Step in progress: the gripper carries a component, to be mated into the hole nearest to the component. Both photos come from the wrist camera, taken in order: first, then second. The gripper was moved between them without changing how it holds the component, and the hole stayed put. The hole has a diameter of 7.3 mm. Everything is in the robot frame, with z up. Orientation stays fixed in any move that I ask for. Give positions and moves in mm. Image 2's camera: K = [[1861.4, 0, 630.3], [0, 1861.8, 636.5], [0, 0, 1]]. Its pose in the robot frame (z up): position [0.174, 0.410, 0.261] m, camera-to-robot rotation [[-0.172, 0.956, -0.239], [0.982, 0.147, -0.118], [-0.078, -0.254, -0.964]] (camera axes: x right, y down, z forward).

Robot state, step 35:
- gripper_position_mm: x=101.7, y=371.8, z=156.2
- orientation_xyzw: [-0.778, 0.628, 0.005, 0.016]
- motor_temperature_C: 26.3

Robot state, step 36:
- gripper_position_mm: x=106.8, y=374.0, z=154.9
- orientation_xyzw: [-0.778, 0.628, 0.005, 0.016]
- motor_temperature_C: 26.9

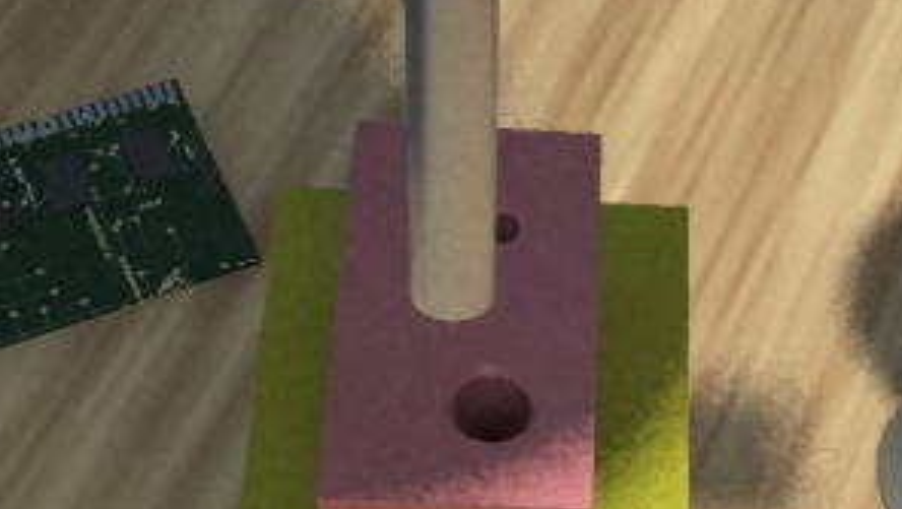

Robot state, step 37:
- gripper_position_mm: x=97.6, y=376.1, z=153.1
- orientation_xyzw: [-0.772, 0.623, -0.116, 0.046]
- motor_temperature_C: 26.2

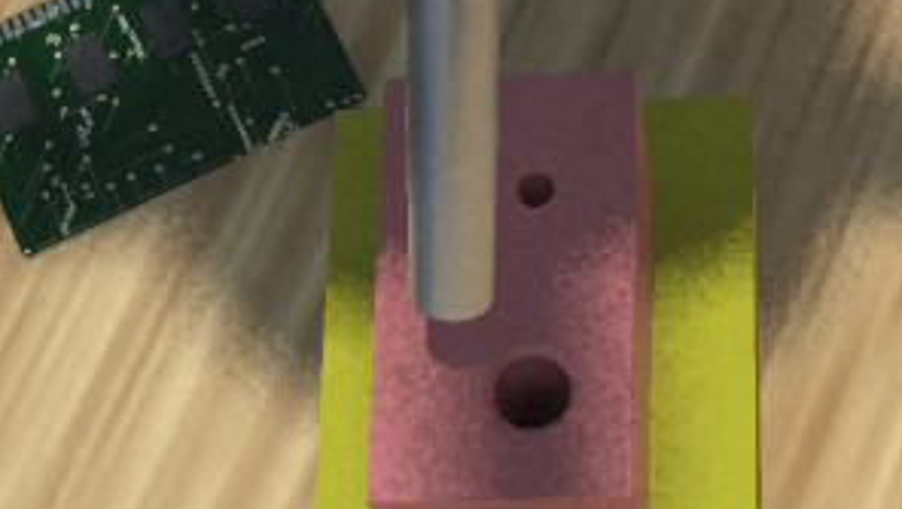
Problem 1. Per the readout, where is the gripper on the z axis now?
153.1 mm
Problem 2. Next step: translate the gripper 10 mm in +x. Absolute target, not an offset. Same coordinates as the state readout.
x=107.6, y=376.1, z=153.1
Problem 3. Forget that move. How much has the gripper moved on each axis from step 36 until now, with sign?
x=-9.2, y=2.1, z=-1.8
